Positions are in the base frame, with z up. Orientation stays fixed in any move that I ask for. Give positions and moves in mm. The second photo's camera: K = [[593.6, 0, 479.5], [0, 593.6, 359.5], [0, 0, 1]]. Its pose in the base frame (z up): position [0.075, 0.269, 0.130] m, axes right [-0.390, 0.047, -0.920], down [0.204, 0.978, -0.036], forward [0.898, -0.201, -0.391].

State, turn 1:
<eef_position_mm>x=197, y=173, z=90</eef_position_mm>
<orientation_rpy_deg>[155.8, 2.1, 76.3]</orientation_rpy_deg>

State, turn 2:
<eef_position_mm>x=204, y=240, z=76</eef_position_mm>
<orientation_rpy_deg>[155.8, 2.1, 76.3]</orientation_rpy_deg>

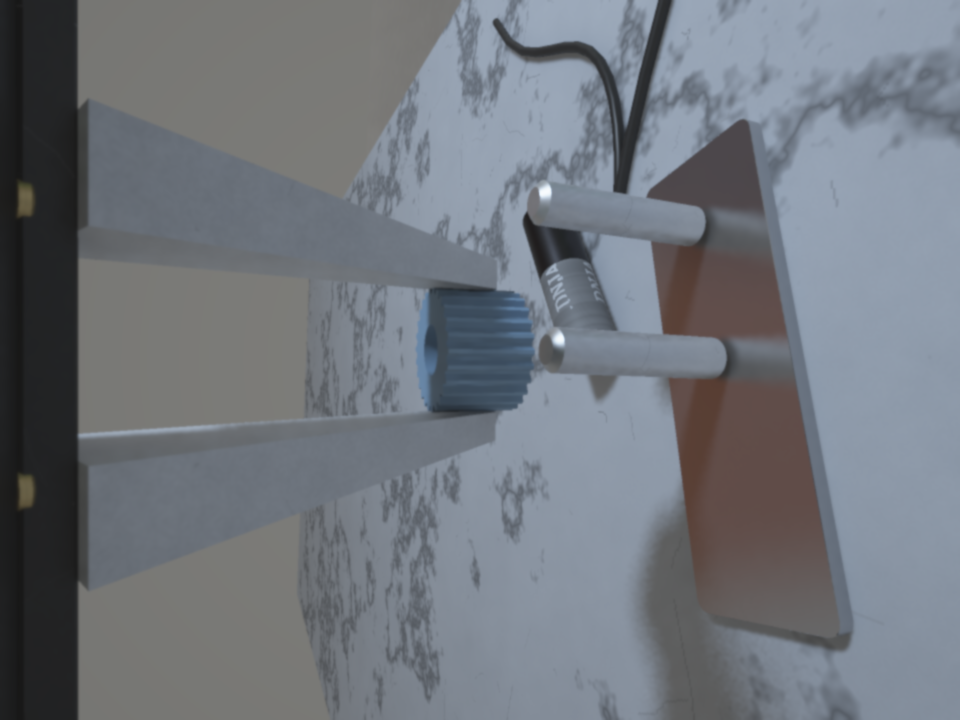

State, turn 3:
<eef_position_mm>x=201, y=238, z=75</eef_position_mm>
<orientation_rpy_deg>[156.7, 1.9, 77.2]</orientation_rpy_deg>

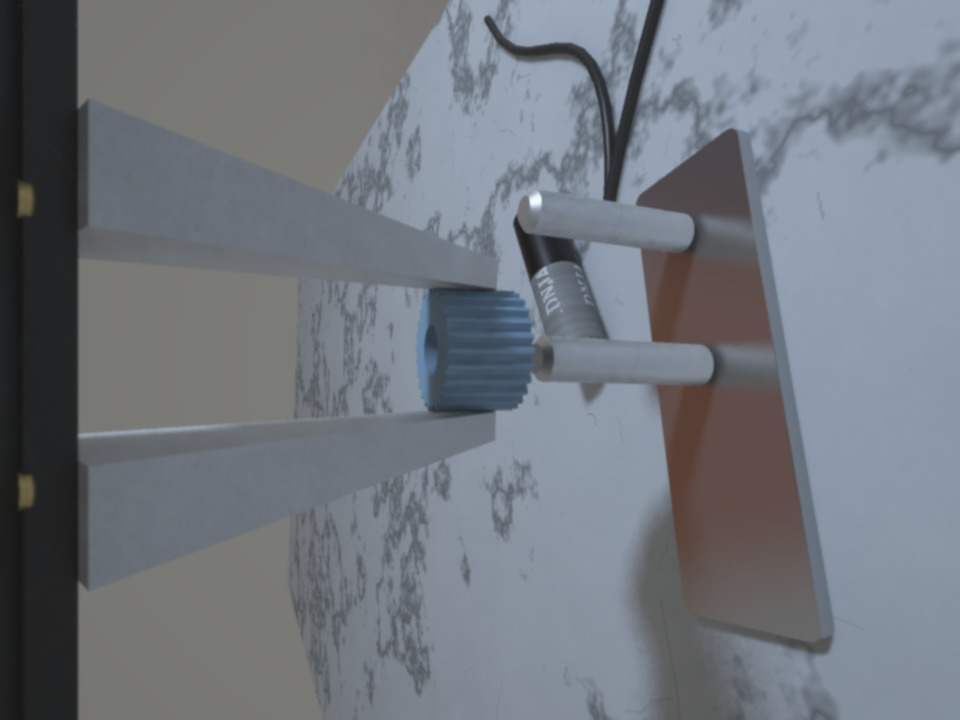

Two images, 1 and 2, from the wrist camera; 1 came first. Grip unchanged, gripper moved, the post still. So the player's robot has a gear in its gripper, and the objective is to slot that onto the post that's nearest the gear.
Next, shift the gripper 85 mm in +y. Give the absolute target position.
x=201, y=323, z=75
